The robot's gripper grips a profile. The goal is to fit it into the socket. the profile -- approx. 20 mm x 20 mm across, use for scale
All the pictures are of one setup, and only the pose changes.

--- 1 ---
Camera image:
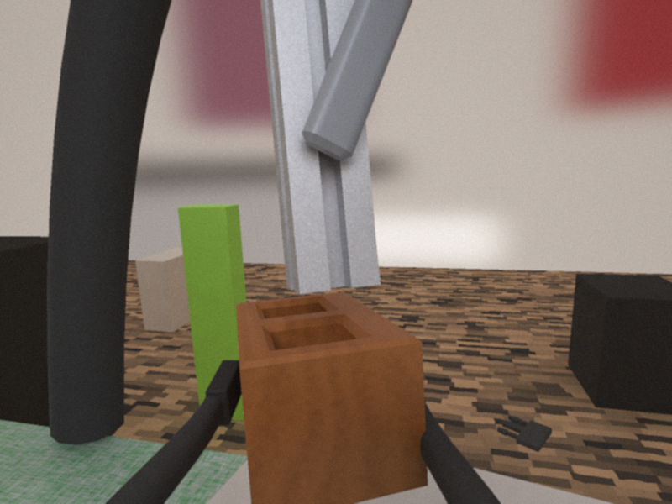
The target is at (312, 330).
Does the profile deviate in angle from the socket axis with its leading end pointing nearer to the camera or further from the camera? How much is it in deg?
Nearer, 5.2°

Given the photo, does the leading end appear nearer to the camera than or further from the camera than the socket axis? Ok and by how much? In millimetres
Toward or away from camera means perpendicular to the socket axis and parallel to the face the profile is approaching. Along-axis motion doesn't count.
Further, 0.4 mm

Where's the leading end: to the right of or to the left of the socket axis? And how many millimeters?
Right, 5.6 mm

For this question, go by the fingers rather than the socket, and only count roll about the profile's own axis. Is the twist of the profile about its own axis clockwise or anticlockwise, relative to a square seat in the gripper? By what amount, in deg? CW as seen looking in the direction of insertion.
Clockwise, 5.1°

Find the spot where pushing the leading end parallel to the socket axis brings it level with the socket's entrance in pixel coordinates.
(333, 328)

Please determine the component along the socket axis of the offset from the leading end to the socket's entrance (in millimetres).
11.1 mm

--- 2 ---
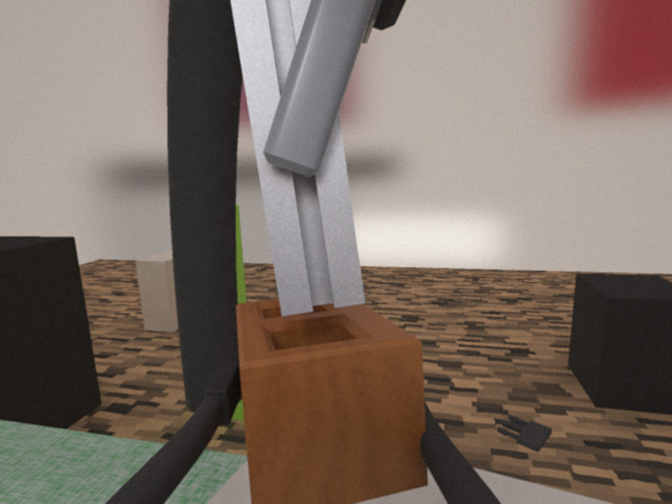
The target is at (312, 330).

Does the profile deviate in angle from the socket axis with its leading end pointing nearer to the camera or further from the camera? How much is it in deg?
Further, 0.5°

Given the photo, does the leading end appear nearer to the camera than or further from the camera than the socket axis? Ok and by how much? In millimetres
Further, 0.4 mm

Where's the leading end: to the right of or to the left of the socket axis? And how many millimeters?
Right, 3.2 mm

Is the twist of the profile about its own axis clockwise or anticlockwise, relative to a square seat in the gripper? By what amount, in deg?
0.0°

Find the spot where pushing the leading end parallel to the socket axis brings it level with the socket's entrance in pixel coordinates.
(324, 328)

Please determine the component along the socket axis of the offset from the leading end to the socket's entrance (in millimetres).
7.5 mm

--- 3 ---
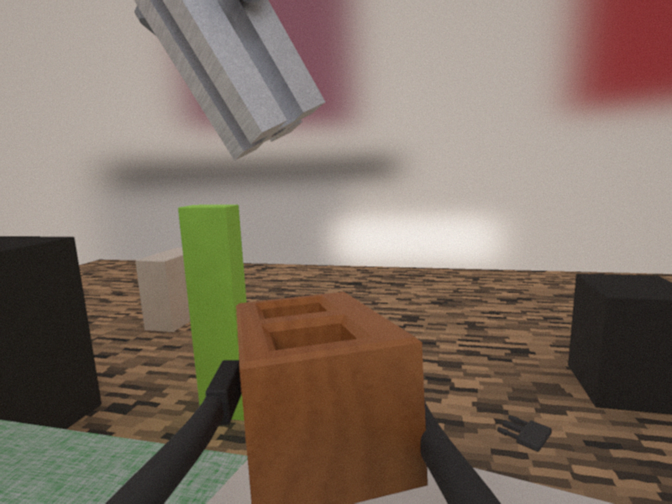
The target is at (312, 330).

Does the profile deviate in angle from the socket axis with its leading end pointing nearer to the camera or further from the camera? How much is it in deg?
Further, 3.6°

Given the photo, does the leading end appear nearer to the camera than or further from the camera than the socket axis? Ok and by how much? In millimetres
Further, 2.6 mm

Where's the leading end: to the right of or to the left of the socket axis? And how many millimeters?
Left, 5.1 mm

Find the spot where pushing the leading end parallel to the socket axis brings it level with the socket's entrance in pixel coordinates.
(292, 329)

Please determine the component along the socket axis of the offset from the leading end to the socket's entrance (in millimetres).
51.4 mm

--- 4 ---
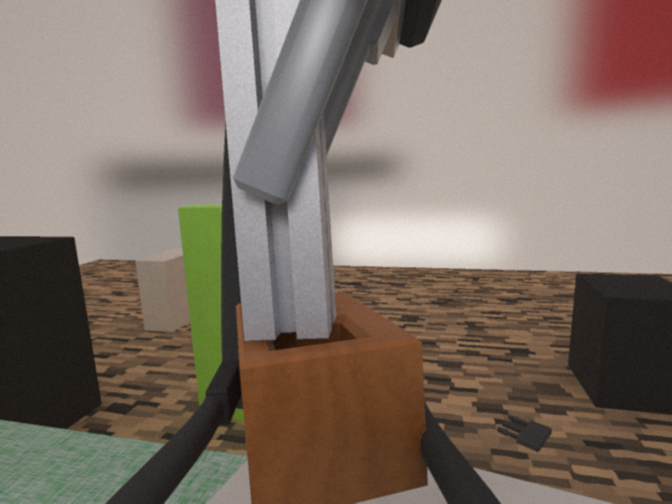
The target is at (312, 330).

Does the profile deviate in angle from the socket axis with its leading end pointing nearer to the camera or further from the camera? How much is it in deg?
Further, 0.5°

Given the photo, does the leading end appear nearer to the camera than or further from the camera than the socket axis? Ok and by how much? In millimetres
Nearer, 0.7 mm

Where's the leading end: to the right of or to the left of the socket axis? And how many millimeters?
Left, 4.5 mm

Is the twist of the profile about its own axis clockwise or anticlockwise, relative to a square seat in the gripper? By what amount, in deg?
0.0°

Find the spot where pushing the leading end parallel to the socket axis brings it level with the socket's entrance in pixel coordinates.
(294, 332)

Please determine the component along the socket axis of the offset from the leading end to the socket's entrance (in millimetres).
1.5 mm

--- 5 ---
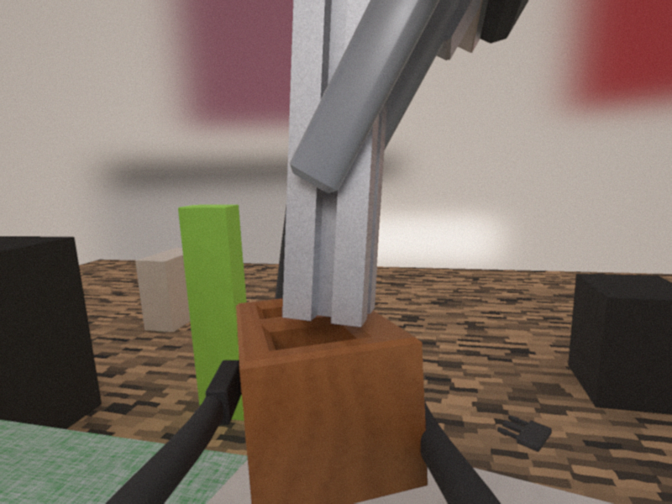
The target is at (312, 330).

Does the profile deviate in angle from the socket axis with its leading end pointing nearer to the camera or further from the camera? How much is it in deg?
Further, 1.7°

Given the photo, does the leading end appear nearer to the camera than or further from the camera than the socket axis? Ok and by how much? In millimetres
Further, 2.3 mm

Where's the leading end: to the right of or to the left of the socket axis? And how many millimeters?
Right, 5.4 mm

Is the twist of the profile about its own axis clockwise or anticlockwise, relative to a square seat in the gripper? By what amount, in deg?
0.0°

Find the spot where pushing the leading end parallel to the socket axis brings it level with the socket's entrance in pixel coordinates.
(332, 326)

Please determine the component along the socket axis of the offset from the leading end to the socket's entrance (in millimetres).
3.9 mm

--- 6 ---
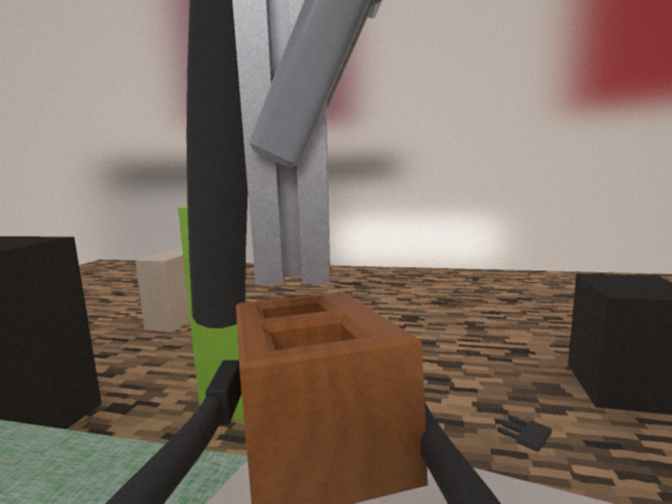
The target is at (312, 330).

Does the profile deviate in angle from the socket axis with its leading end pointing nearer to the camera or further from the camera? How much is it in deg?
Further, 11.0°

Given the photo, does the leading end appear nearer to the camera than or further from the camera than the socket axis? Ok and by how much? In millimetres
Further, 14.6 mm

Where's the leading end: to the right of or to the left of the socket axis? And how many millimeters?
Left, 3.3 mm

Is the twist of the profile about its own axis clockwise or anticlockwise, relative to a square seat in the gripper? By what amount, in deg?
0.0°

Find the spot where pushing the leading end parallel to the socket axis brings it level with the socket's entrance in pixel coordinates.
(299, 317)

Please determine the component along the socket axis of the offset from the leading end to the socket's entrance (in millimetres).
13.7 mm

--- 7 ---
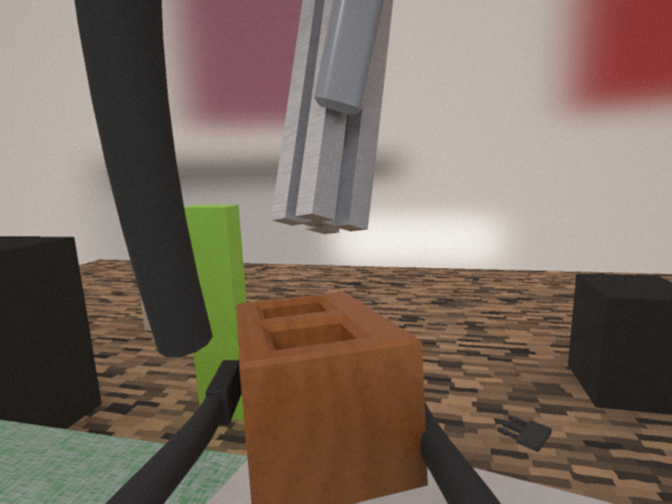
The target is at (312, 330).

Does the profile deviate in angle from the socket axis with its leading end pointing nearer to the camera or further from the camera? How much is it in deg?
Nearer, 12.7°

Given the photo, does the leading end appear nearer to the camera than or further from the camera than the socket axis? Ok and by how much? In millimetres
Further, 12.7 mm

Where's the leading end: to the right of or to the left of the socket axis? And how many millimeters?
Right, 3.7 mm

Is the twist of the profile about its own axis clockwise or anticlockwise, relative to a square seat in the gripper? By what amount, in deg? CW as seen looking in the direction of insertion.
Anticlockwise, 21.0°

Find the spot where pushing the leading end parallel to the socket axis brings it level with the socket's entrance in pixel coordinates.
(324, 317)

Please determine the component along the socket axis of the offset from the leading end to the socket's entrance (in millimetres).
27.0 mm

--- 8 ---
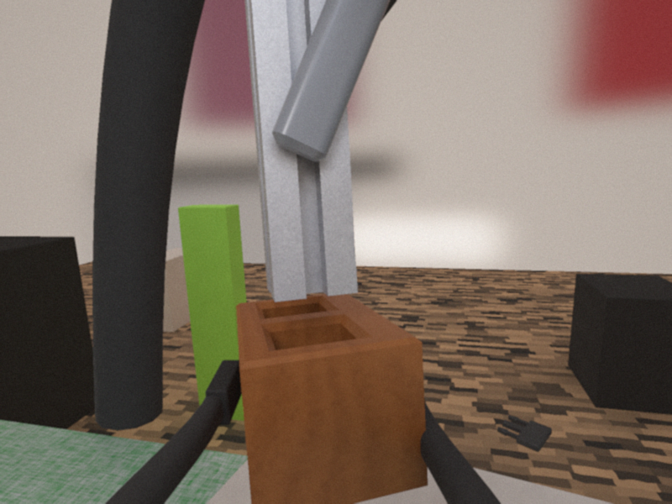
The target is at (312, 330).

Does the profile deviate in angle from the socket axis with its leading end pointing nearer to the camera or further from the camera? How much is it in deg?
0.0°

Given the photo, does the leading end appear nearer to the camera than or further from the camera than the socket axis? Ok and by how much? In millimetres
0.0 mm

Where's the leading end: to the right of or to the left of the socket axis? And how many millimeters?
0.0 mm

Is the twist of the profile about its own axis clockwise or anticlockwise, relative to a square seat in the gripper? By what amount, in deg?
0.0°

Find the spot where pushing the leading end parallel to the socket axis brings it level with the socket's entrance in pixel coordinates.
(312, 330)

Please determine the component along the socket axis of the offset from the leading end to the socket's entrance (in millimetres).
10.6 mm
